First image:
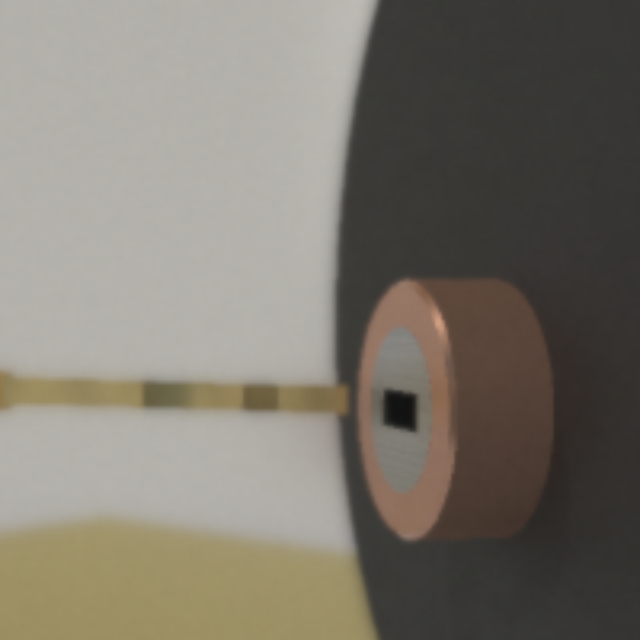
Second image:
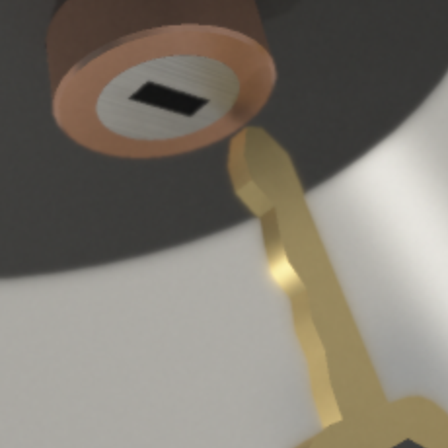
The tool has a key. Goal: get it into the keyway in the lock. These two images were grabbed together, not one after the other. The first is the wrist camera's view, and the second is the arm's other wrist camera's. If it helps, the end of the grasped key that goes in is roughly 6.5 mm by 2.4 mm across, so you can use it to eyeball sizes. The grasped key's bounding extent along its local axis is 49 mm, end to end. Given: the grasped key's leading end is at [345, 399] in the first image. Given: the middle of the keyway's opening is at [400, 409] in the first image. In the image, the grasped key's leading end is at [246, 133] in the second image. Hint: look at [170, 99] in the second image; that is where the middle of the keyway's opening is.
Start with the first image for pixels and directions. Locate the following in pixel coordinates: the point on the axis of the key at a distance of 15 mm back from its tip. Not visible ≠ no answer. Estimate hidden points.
[160, 394]

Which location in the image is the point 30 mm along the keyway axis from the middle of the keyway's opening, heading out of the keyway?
[0, 414]

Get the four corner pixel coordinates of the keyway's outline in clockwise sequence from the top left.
[383, 387], [418, 393], [417, 433], [383, 425]

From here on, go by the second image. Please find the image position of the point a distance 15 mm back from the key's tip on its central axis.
[302, 277]

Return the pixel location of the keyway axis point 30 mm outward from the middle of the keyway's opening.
[241, 441]

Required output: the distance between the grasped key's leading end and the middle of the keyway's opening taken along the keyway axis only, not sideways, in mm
1.3 mm

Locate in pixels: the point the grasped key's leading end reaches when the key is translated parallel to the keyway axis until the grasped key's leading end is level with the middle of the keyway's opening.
[243, 122]

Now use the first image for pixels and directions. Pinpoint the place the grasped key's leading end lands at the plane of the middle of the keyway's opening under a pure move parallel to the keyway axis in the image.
[360, 399]

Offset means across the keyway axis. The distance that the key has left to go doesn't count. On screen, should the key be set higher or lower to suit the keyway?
lower

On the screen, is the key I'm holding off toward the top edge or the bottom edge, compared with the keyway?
top

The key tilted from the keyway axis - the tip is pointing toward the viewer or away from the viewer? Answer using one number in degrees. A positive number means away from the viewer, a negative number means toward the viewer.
-11

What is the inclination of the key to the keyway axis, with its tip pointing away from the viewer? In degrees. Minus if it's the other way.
-11

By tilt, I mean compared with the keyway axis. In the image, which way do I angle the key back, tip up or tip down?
Tip up

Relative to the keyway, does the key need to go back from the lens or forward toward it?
Forward toward the lens, 8.9 mm.

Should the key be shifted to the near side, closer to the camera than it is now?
Yes

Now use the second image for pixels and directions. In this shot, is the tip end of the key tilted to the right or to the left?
It's tilted to the left.

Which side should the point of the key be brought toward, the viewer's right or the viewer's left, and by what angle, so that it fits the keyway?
The viewer's right, 6°
